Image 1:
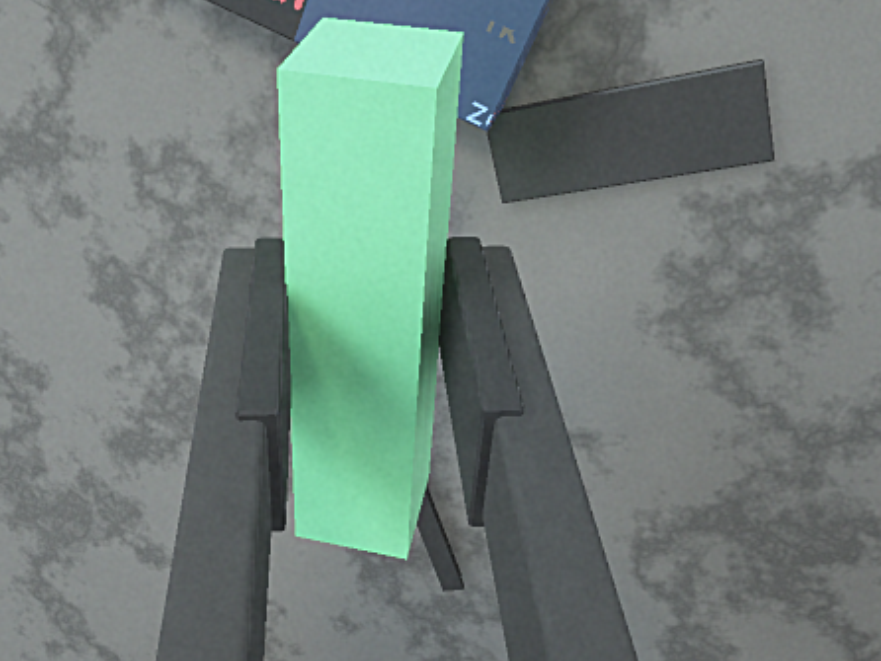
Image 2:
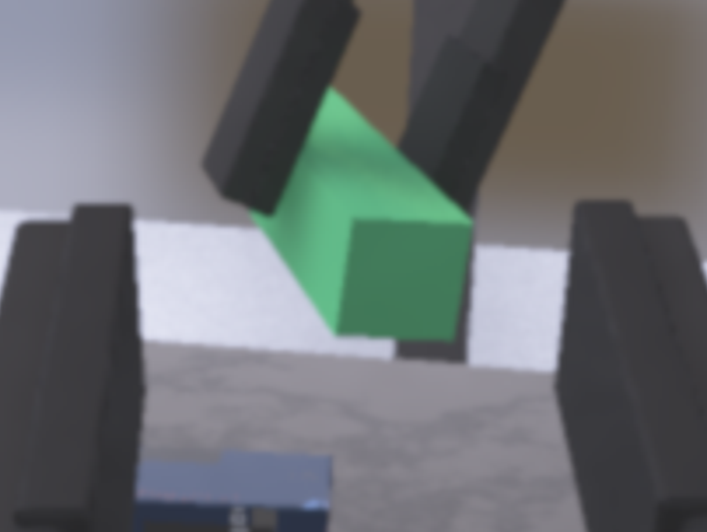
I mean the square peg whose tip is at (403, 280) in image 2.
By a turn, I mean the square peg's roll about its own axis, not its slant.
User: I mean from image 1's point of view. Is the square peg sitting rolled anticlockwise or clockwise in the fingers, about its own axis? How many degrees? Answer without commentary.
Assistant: Clockwise, 16°
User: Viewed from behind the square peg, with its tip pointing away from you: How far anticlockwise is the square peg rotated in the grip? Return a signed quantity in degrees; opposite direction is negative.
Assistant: -16
